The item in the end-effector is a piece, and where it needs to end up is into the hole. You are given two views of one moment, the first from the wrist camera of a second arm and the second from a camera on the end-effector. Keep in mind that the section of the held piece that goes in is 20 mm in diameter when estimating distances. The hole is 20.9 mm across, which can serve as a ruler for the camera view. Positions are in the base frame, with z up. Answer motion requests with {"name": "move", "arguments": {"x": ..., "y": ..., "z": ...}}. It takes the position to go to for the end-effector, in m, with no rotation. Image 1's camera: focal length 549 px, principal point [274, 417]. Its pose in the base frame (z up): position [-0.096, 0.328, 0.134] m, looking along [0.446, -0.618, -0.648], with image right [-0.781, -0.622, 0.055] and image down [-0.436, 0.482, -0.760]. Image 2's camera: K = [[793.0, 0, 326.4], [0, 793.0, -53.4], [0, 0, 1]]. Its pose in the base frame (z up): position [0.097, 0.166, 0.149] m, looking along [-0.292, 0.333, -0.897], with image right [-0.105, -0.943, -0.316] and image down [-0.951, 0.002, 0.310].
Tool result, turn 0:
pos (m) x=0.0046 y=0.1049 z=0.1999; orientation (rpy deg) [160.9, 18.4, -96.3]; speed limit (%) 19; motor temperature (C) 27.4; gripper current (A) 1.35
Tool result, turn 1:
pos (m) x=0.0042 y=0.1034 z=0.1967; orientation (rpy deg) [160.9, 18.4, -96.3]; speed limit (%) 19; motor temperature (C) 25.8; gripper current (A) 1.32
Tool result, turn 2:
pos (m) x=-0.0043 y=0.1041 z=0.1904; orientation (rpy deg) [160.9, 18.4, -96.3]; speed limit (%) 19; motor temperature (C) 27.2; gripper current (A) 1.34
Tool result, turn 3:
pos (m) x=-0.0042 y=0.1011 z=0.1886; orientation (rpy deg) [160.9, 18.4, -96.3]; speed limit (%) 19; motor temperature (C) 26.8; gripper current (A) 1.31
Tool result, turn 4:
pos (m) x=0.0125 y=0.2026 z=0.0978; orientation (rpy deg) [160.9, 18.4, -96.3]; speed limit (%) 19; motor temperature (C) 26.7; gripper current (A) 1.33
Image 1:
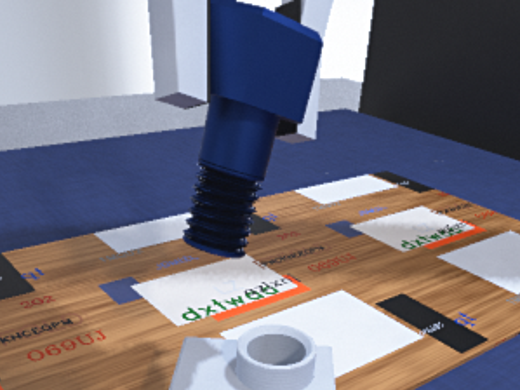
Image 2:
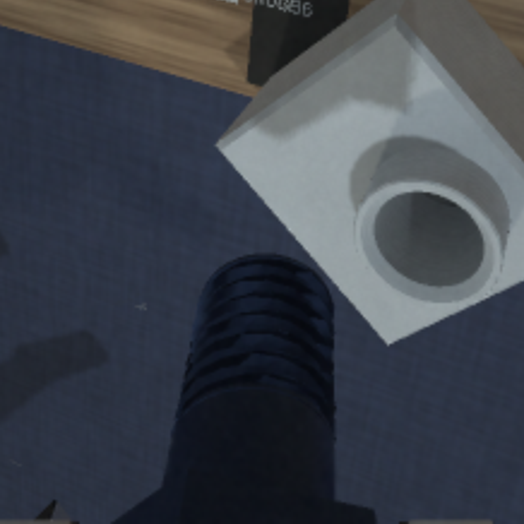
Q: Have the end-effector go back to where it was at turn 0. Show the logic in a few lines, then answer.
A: Now at x=0.0125 y=0.2026 z=0.0978
Move by x=-0.0079 y=-0.0977 z=0.1021
x: 0.0125 - 0.0079 = 0.0046
y: 0.2026 - 0.0977 = 0.1049
z: 0.0978 + 0.1021 = 0.1999
So: {"name": "move", "arguments": {"x": 0.0046, "y": 0.1049, "z": 0.1999}}
